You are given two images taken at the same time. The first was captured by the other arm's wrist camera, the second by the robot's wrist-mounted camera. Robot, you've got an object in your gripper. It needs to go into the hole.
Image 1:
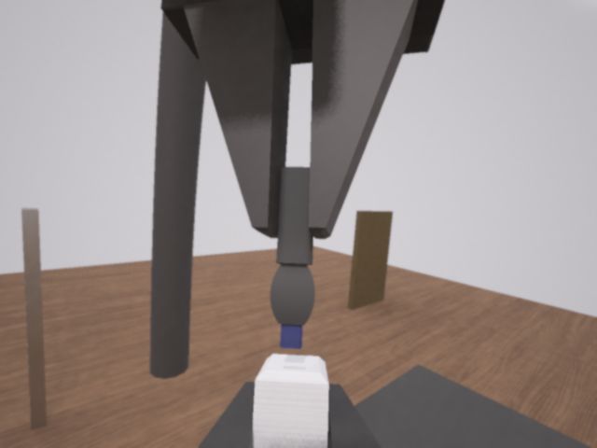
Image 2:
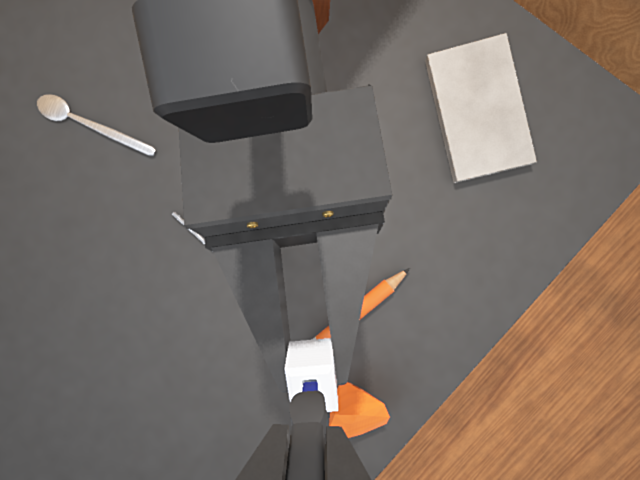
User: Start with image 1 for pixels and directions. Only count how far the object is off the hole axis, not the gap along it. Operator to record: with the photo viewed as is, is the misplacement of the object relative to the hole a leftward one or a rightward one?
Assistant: Leftward
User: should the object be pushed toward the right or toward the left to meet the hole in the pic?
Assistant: toward the right
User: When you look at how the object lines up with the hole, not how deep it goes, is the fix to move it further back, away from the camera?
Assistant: Yes
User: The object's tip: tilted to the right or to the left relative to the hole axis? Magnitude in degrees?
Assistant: left, 0.3°
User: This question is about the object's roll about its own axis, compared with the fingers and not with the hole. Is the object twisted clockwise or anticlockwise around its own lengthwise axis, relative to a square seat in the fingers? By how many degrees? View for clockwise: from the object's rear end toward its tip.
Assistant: anticlockwise, 7.9°
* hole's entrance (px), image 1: (294, 367)
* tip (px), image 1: (290, 347)
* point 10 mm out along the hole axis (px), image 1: (295, 332)
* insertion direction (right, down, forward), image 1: [-0.04, 0.99, -0.15]
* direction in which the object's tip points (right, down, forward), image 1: [-0.04, 0.99, -0.15]
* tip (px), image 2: (310, 384)
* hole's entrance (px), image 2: (309, 382)
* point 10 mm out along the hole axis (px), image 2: (308, 399)
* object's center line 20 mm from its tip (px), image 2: (308, 424)
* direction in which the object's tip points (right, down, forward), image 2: [0.02, -0.28, 0.96]
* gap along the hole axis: 6.4 mm
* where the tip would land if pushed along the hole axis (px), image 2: (311, 374)
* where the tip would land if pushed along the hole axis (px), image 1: (289, 371)
